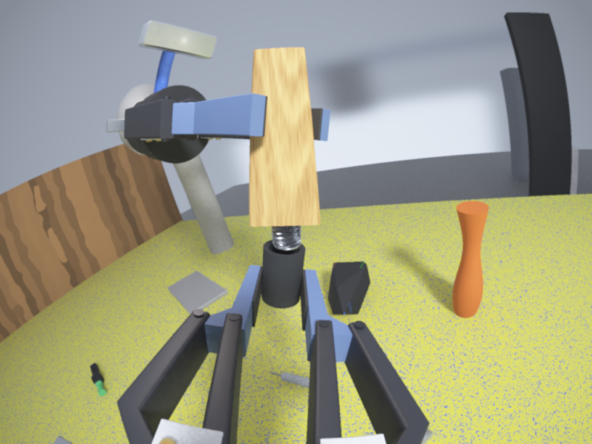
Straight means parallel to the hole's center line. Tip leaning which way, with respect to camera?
Away from the camera.
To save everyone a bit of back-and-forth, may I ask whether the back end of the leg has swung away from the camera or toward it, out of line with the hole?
Toward
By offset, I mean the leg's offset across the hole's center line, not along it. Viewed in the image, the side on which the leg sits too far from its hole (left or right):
Right
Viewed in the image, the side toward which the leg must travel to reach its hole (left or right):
Left
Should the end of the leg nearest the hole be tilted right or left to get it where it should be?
left
